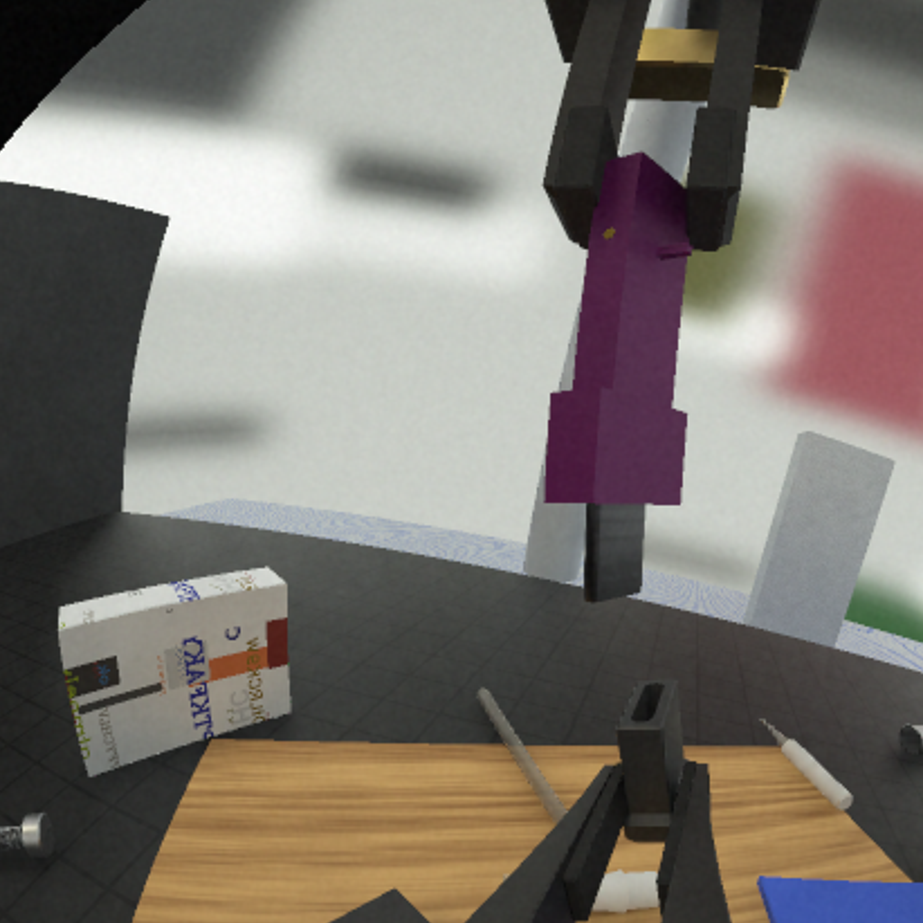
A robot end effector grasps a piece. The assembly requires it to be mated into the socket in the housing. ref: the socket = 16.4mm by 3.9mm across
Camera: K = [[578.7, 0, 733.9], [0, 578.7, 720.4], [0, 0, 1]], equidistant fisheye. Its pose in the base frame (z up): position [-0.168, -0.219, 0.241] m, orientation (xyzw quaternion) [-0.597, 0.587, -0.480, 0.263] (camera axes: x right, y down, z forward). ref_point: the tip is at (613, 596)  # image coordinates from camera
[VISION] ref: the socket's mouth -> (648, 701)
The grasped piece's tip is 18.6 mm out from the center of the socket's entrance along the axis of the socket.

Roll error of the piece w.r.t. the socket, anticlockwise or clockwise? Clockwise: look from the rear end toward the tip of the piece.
clockwise
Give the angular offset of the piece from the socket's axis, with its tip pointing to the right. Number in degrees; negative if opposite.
-8
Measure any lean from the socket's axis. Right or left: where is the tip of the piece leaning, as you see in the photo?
left
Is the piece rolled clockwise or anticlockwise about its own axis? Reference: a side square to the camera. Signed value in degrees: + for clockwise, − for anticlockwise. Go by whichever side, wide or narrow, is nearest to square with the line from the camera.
+35
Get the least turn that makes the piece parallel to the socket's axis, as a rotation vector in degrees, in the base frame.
[-8, -4, 1]
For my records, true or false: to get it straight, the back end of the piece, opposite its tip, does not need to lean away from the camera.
True
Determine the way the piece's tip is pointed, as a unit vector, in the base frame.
[-0.09, -0.18, -0.98]
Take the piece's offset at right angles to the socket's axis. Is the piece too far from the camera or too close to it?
Too far from the camera, by 5 mm.
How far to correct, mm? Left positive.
-4 mm
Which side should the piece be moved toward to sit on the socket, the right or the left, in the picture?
right
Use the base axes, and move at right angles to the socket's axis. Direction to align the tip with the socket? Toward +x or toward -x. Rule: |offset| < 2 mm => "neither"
-x
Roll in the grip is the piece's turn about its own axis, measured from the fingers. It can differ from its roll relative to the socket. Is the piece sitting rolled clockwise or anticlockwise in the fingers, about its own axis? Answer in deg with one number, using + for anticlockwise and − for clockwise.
-28
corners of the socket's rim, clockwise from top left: (645, 683), (665, 683), (652, 721), (629, 722)
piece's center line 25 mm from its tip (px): (620, 452)
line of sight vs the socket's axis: 66 deg
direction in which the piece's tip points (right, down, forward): [-0.08, 0.93, 0.36]
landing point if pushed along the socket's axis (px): (625, 694)
